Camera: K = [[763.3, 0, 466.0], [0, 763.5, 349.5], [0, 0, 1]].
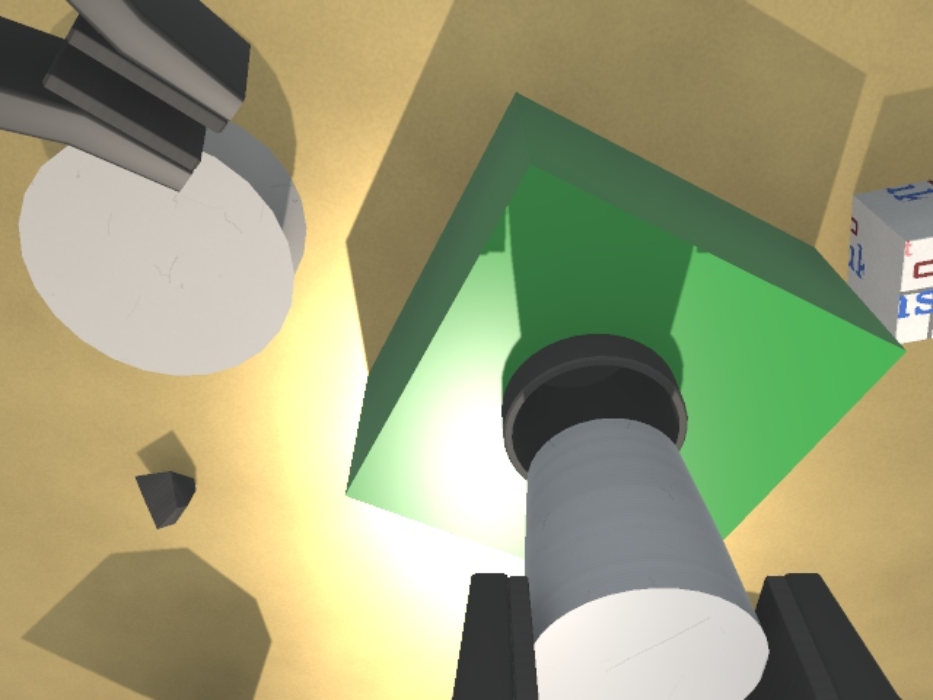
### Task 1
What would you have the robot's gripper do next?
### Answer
It's lined up and straight, so push it straight in.
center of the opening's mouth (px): [595, 434]
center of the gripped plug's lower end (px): [604, 479]
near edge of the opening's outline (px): [580, 367]
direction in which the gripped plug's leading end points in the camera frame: [0.00, -0.55, 0.84]
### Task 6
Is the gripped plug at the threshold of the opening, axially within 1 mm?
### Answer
no
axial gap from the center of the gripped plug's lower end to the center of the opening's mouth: 11 mm
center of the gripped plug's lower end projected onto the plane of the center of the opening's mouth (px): [595, 434]
